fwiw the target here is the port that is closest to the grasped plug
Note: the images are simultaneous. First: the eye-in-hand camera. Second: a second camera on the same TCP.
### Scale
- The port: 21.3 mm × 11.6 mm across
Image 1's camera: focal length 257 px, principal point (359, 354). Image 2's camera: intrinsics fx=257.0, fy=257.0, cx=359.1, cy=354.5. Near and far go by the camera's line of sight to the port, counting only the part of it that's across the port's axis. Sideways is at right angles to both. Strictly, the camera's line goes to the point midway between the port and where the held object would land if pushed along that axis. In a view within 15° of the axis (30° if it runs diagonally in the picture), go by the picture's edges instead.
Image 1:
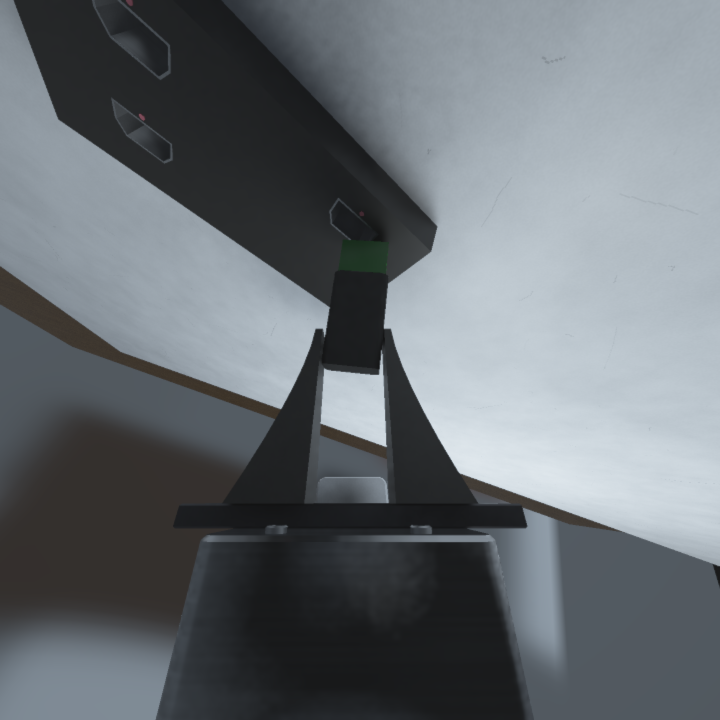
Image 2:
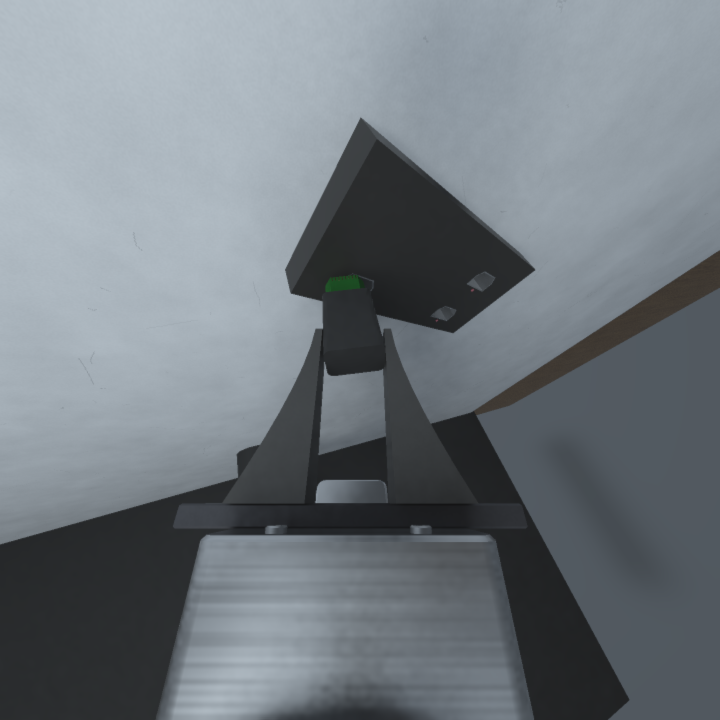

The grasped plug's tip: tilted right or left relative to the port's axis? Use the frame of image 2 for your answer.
right
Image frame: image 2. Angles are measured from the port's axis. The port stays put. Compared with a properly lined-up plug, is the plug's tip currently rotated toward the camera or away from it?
The tip is rotated 17.6° away from the camera.
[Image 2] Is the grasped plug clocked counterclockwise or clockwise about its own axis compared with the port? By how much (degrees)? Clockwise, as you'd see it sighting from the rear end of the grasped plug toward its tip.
35.6° counterclockwise
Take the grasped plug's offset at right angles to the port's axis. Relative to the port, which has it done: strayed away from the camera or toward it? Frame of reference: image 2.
toward
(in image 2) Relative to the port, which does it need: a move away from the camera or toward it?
away
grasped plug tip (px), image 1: (366, 248)
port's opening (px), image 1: (351, 226)
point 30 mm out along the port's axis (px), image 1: (328, 270)
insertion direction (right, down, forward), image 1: [0.29, -0.83, 0.48]
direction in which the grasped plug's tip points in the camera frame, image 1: [0.11, -0.96, 0.25]
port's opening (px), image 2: (357, 285)
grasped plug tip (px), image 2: (344, 285)
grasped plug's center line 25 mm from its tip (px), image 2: (348, 311)
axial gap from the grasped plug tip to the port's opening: 4.3 mm
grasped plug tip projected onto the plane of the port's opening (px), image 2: (342, 279)
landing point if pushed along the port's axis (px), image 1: (368, 242)
